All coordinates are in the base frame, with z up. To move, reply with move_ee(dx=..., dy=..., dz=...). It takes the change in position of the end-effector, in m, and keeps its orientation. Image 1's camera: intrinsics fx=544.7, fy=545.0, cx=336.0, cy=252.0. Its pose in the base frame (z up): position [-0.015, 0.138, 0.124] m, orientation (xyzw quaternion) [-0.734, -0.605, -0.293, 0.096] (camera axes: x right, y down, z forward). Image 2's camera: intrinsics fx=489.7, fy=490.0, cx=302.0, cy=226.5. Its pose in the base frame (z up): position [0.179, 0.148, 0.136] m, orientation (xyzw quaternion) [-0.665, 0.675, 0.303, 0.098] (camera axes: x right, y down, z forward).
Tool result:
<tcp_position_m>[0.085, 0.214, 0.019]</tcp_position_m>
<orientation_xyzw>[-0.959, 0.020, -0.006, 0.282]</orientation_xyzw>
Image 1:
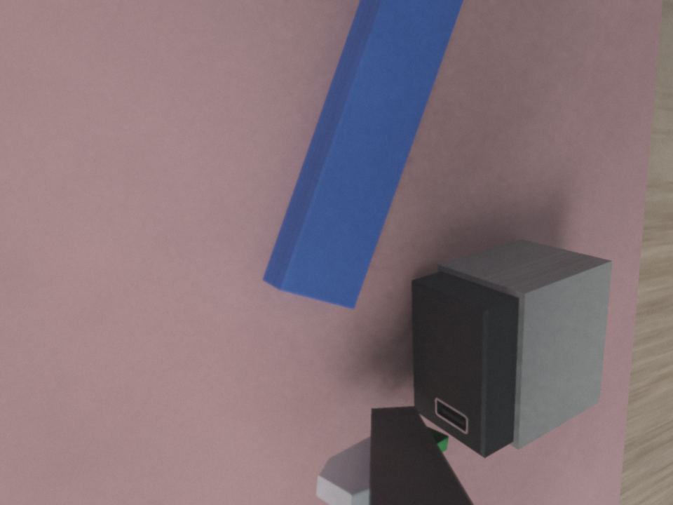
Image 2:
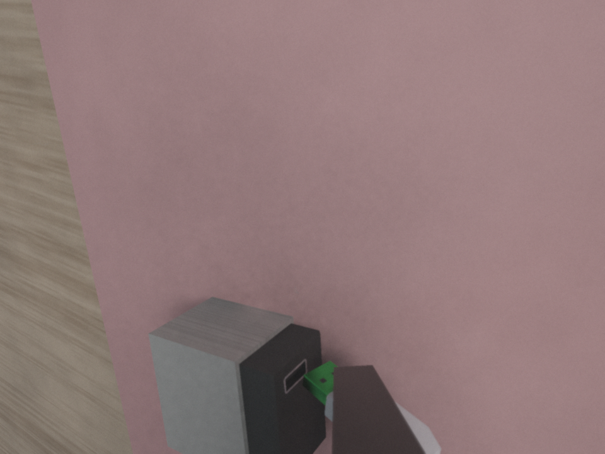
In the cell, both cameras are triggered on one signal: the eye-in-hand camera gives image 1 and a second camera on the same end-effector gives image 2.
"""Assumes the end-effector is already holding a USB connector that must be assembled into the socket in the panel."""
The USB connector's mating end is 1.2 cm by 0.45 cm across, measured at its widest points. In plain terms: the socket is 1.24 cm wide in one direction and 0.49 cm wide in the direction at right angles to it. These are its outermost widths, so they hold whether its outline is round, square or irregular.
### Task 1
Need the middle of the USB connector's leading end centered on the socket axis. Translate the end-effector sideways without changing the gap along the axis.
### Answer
move_ee(dx=-0.003, dy=0.000, dz=0.000)
